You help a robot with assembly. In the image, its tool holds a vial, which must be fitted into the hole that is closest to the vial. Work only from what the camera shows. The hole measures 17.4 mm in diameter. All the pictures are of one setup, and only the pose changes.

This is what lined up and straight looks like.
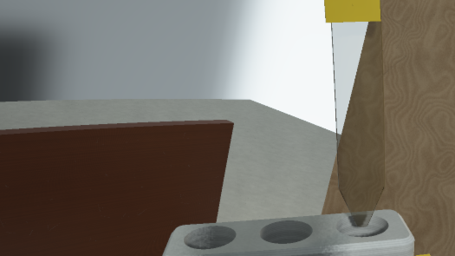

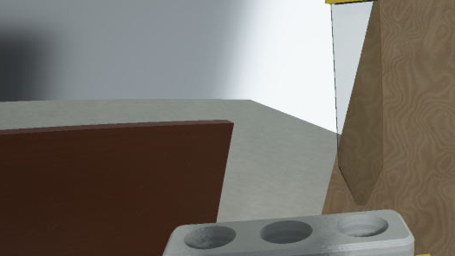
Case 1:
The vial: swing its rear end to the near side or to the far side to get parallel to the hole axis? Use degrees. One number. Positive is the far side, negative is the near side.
0
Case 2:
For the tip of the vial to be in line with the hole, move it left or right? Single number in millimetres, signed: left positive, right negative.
-0.1
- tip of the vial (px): (361, 203)
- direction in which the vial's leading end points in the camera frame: [0.06, 0.94, 0.34]
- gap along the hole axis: 5.6 mm

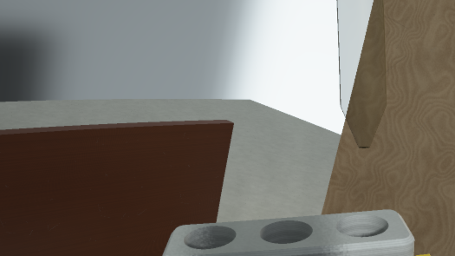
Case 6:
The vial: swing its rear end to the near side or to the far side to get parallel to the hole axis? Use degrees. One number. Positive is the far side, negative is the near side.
-8
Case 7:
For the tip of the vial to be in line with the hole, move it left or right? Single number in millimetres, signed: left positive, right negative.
1.0
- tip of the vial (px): (364, 147)
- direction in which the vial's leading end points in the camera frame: [0.04, 0.98, 0.21]
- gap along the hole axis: 24.5 mm

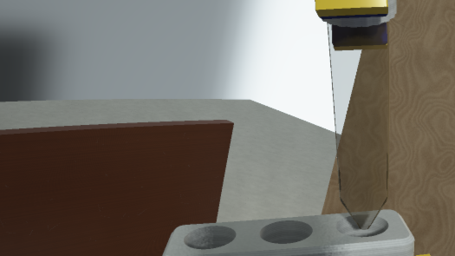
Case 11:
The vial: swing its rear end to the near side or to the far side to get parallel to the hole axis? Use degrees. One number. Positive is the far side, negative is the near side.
21
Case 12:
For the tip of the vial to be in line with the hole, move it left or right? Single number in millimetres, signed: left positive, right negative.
0.7
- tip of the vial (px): (364, 225)
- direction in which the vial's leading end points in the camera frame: [0.10, 0.76, 0.64]
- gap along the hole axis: 0.8 mm

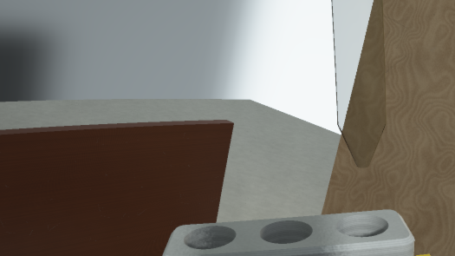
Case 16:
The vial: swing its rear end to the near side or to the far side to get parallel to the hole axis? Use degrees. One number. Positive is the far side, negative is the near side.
0
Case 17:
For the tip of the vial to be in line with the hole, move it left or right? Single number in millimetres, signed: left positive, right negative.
0.5
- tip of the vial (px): (362, 166)
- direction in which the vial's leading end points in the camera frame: [0.06, 0.94, 0.34]
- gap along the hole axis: 20.7 mm

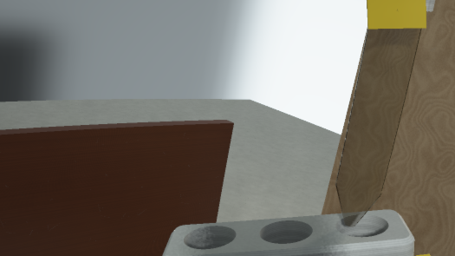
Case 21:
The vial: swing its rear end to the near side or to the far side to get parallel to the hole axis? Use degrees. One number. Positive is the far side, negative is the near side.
7
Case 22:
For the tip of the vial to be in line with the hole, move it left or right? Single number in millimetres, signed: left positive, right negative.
-4.0
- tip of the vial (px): (350, 223)
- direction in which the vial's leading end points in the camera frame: [-0.15, 0.88, 0.46]
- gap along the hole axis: 0.6 mm

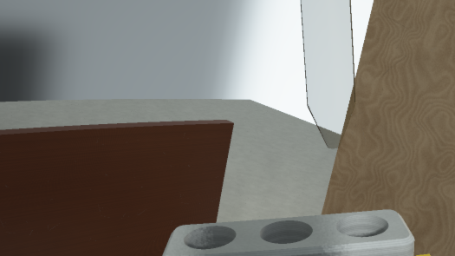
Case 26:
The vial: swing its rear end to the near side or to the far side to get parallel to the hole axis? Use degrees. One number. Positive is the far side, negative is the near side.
-1
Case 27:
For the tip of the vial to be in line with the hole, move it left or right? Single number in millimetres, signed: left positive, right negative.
-8.4
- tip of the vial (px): (333, 147)
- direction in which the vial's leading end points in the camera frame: [0.07, 0.94, 0.32]
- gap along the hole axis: 26.5 mm

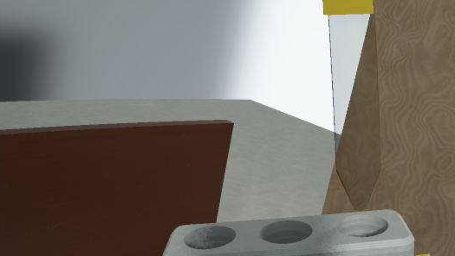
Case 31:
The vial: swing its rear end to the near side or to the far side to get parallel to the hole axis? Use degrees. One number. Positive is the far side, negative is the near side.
-6
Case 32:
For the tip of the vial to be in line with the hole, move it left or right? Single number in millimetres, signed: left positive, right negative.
-0.7
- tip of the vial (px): (359, 209)
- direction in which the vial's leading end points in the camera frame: [0.06, 0.97, 0.24]
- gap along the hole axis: 3.4 mm
